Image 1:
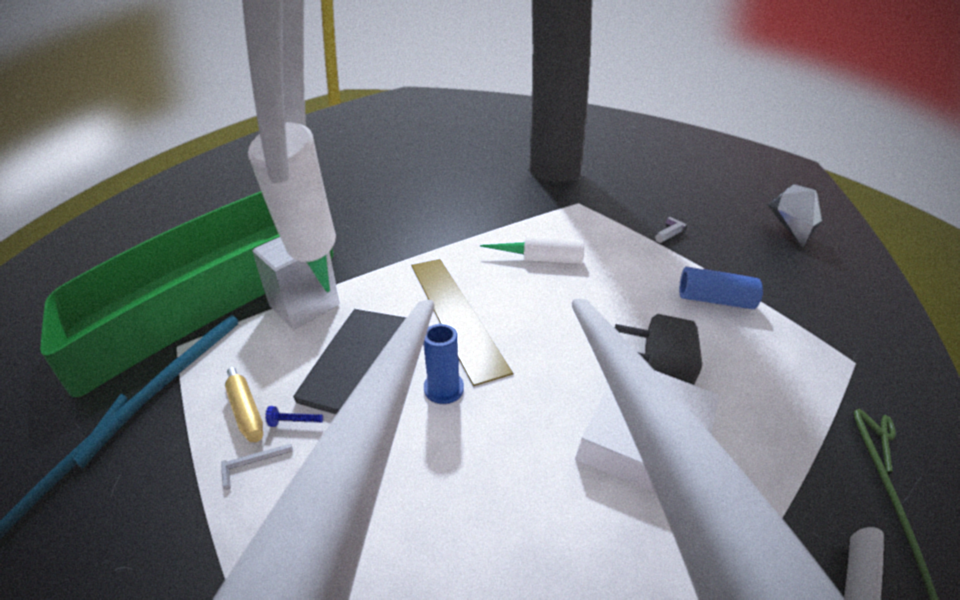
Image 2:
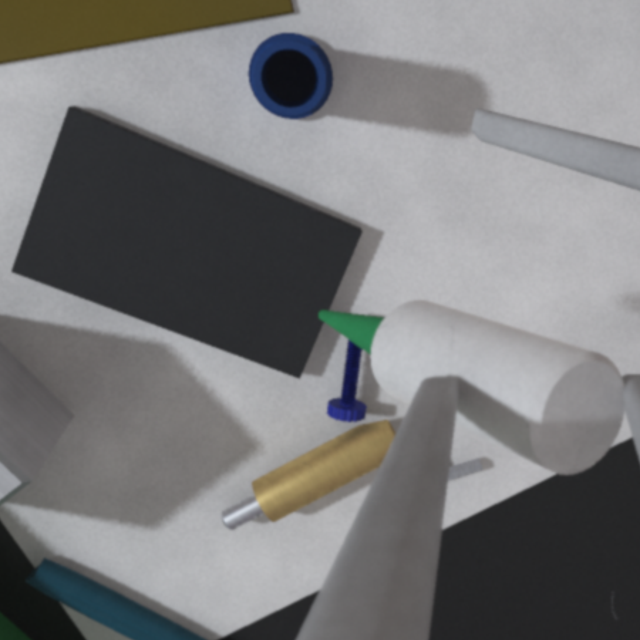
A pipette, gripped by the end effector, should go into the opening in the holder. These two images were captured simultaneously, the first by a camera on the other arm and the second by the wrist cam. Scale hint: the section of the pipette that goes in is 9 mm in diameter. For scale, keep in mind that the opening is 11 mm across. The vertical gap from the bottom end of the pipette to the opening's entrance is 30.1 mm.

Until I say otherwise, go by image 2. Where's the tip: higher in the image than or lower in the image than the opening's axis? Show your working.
Tip at (322, 314), opening at (289, 78)
Gap along the axis ≈ 30.1 mm
Pushed straight in, it lands at (319, 279)
Its miss has a component of 201.3 px down in the image
Scale that way ≈ 5.05 px/mm
Offset = 201.3 / 5.05 = 39.9 mm
Answer: lower
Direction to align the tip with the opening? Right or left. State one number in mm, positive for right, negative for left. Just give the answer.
-3.6
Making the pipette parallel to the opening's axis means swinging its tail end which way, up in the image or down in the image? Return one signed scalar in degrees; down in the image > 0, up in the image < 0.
1
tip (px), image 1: (327, 290)
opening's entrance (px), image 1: (440, 334)
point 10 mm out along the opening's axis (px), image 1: (438, 315)
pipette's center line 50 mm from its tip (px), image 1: (295, 196)
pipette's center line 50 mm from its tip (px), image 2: (490, 379)
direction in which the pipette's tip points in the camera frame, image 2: [-0.59, -0.22, 0.77]
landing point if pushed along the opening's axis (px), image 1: (343, 352)
